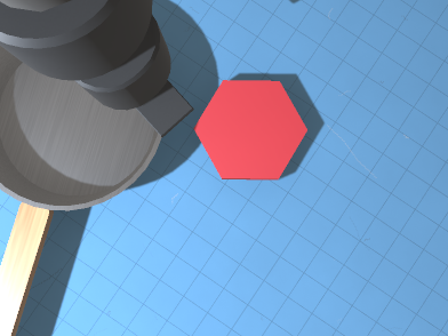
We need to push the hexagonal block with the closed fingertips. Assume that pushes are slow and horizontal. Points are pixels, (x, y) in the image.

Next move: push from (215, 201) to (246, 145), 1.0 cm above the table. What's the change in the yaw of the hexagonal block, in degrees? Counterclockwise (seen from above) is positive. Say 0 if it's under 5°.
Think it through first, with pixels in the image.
In the image, it goes mostly up.
The center of mass is at (250, 130).
The push's line passes through the center of mass.
Pushing up, through the center of mass, slides it with almost no turn.
Answer: 0
